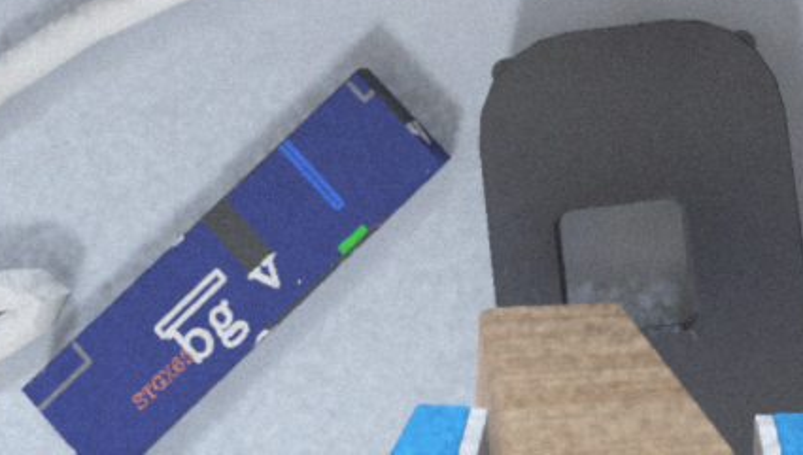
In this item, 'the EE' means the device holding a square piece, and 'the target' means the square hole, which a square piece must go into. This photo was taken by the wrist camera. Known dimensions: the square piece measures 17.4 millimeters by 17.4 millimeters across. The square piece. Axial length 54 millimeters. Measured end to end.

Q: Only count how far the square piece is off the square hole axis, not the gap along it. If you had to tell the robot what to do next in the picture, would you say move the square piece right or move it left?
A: I'd say move it right.

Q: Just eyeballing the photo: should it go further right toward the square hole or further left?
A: It should go further right.

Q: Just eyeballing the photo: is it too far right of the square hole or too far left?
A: It's too far left.

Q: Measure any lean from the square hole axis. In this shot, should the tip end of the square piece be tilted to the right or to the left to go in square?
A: It should be tilted to the right.

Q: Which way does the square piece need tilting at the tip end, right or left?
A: Right

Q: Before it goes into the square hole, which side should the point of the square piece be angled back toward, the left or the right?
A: It should be angled back toward the right.

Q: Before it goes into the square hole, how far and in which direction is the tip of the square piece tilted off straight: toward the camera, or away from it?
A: 4° away from the camera

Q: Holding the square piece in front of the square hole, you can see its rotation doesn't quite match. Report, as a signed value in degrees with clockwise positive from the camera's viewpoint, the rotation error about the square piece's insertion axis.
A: +8 degrees

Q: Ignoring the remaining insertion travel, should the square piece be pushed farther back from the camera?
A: No.

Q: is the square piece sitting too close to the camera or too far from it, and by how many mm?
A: too far from the camera, 6.5 mm

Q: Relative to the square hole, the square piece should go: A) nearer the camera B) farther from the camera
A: A
